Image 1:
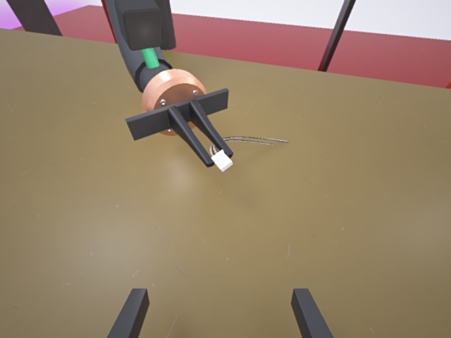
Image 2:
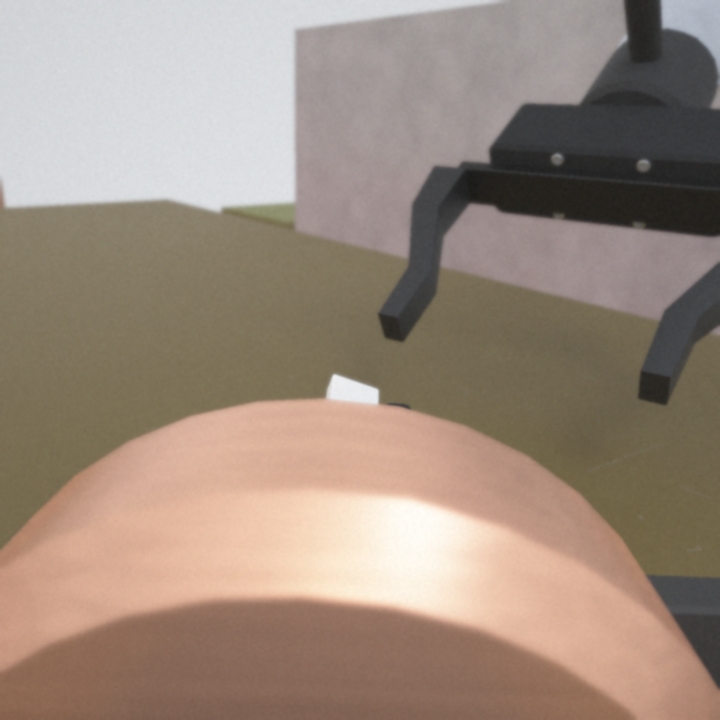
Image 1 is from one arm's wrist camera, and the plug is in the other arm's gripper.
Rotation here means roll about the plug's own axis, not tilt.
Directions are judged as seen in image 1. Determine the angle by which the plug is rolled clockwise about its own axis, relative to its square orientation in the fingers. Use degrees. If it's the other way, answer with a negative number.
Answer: -18.7
